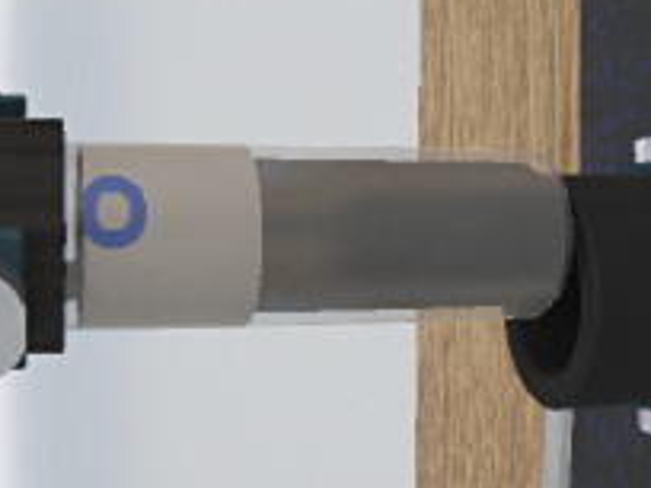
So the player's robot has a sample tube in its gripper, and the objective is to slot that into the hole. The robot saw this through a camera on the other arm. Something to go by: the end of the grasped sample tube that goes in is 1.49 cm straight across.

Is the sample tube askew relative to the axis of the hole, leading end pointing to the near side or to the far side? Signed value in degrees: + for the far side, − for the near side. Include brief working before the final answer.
If it were straight, the sample tube would be seen about 67° from end-on
It's seen about 63° from end-on
Its rear end leans 67 - 63 = 4° to the near side, so its leading end points to the far side
So: 4
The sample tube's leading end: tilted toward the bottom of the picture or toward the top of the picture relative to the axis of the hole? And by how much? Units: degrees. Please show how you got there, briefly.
Leading end at [537, 233]
30 mm back along its center line: [200, 235]
If it were straight, that would be at [197, 239]
The difference has a component of 2.5 px toward the top of the picture
At about 12.28 px/mm, that's 2.5 / 12.28 = 0.2 mm
Its rear end leans asin(0.2 / 30) = 0° that way
So: 0 degrees
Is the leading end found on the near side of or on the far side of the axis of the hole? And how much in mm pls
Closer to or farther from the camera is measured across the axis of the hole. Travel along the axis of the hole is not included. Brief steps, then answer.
Leading end at [537, 233], hole at [543, 292]
Gap along the axis ≈ 1.7 mm
Pushed straight in, it lands at [554, 233]
Its miss has a component of 12.9 px to the near side
Scale that way ≈ 4.45 px/mm
Offset = 12.9 / 4.45 = 2.9 mm
So: near side, 2.9 mm
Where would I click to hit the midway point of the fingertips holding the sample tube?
[24, 223]
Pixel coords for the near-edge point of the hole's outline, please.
[579, 293]
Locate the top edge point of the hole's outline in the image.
[540, 208]
